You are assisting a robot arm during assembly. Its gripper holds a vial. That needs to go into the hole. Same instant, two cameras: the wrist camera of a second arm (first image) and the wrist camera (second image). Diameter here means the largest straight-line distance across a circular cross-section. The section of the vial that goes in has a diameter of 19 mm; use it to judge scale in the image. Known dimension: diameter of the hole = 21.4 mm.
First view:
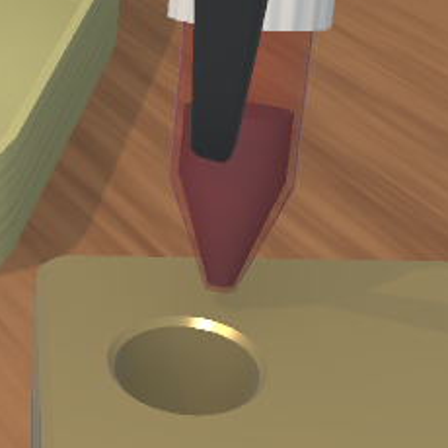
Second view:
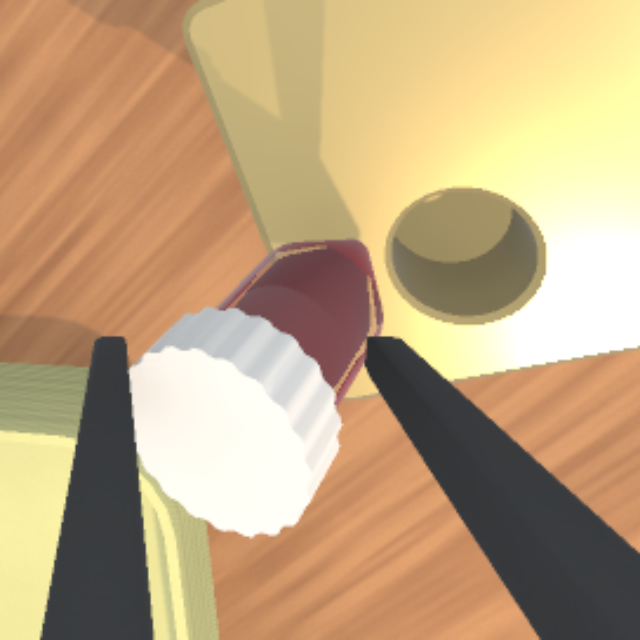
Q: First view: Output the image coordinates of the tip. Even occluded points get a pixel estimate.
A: [220, 288]
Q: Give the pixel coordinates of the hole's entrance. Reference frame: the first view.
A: [187, 363]
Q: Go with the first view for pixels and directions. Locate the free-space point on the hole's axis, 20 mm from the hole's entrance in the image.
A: [200, 250]
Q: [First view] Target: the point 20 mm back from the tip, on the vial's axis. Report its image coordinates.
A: [233, 161]
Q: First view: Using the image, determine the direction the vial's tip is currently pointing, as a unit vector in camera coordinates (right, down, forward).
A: [-0.05, 0.96, 0.28]
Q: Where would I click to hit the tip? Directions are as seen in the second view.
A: [354, 252]
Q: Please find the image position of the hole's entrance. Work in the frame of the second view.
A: [463, 257]
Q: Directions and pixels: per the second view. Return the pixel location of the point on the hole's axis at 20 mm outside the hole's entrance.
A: [483, 318]
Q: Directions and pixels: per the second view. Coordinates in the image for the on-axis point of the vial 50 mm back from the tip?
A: [210, 440]
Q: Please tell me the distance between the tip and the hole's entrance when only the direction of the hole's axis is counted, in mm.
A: 3 mm
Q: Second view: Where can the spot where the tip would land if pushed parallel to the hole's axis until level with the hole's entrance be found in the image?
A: [354, 245]
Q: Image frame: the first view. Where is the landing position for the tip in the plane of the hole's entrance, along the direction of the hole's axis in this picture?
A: [218, 304]
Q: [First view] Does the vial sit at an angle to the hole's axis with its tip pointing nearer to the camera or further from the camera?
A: Nearer
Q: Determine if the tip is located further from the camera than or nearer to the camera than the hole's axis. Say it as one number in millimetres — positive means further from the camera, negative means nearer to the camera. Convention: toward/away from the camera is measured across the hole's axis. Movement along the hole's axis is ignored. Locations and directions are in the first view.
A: 16
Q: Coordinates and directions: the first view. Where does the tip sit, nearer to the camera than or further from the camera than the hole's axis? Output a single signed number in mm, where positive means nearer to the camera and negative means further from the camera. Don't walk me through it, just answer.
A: -16
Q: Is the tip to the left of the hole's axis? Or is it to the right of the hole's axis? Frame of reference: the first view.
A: Right
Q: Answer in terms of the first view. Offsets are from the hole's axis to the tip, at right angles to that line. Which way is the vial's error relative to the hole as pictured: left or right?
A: Right
